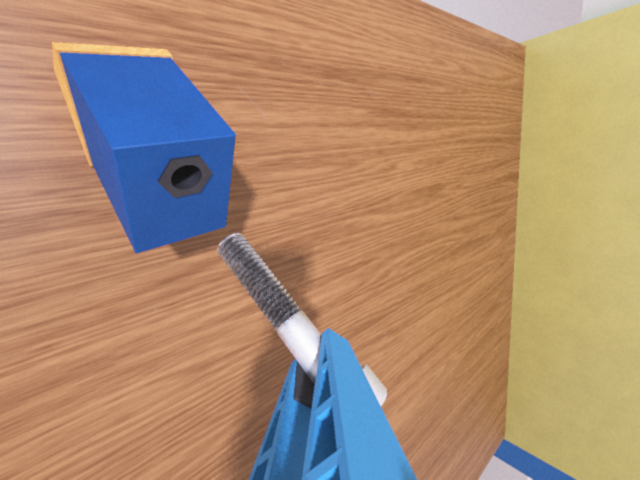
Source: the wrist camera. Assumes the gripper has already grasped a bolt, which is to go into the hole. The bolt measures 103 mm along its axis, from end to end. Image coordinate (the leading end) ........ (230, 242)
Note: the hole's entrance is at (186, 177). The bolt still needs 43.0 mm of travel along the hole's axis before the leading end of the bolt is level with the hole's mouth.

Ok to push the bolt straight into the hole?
Not yet. Swing the bolt's back end 3° to the left and 5° nearer to the camera, pivoting on its leading end. Move the bolt 11 mm nearer to the camera. Then guide it straight in.
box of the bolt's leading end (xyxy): [217, 233, 242, 252]
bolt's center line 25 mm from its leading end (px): (257, 278)
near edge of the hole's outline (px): (179, 167)
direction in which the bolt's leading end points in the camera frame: [-0.63, -0.71, 0.31]
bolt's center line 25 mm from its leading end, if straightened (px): (254, 278)
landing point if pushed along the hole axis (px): (195, 190)
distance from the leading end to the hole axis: 11 mm
